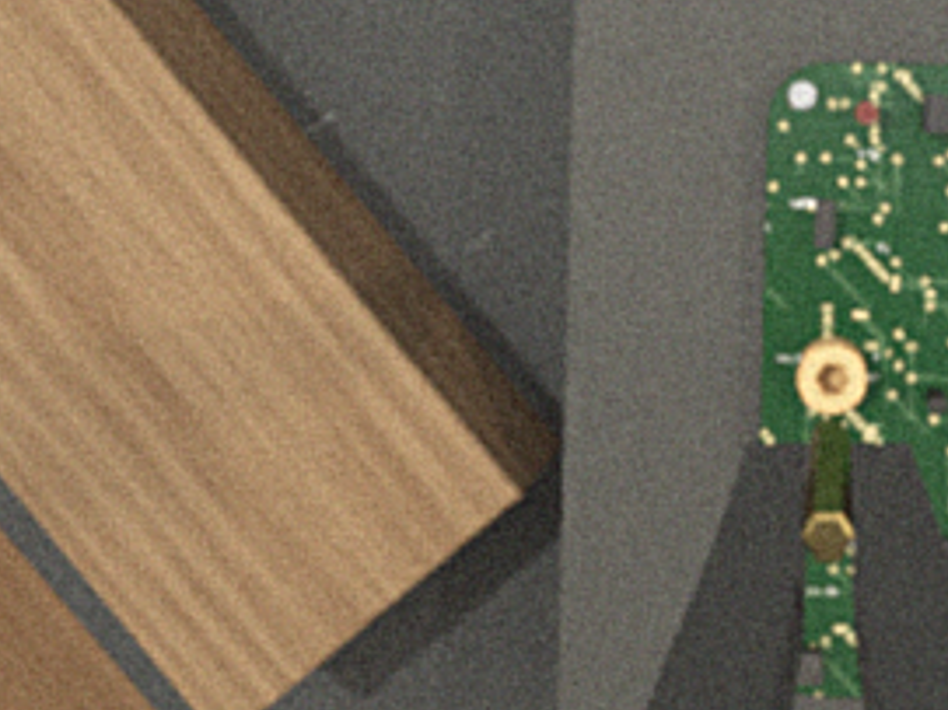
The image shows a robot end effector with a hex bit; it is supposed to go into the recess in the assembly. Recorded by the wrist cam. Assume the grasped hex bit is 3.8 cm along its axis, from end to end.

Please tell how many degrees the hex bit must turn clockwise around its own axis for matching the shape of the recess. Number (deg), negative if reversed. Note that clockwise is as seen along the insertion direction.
1.4

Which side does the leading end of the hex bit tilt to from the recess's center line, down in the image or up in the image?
down

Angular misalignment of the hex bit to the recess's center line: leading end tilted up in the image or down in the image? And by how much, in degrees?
down, 2.2 degrees

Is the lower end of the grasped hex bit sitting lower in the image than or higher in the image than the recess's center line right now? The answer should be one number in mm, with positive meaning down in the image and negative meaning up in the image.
-3.0

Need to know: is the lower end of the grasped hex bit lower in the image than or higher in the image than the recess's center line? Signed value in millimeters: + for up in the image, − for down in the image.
3.0

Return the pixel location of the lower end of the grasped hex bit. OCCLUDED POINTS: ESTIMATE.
(830, 434)

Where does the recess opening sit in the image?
(832, 379)

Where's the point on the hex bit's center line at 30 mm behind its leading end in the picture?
(828, 510)

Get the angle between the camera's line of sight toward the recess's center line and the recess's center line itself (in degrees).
13.4 degrees

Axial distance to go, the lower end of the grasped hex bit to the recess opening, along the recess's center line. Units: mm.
Hard to tell from nearly end-on: about 30 to 50 mm. A look from the side would help.

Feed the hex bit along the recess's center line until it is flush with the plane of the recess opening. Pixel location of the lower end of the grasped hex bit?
(831, 359)
